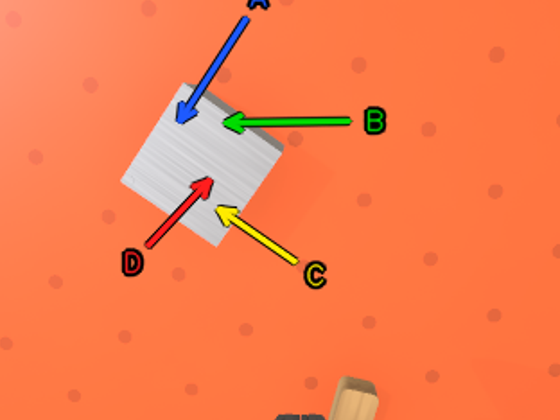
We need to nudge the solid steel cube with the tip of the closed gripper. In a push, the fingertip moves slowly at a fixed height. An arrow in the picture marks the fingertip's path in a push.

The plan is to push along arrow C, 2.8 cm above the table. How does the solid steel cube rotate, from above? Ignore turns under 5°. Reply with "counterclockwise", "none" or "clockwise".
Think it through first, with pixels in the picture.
The push goes from (294, 261) to (219, 209).
In the picture, it goes mostly left.
The center of mass is at (208, 161).
The push's line passes below the center of mass.
Pushing left, below the center of mass, turns it clockwise.
Answer: clockwise
